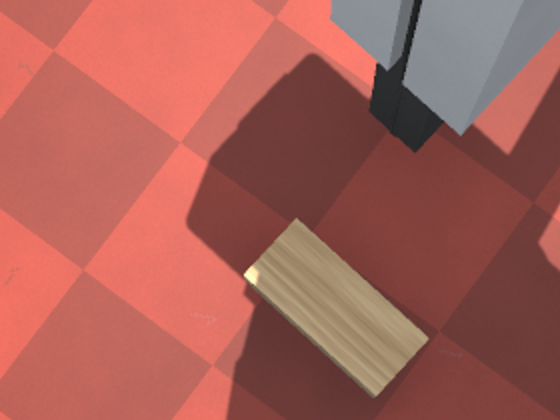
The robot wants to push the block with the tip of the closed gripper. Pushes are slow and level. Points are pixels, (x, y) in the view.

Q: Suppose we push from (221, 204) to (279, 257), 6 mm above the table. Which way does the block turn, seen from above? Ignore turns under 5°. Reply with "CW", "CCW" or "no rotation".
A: no rotation
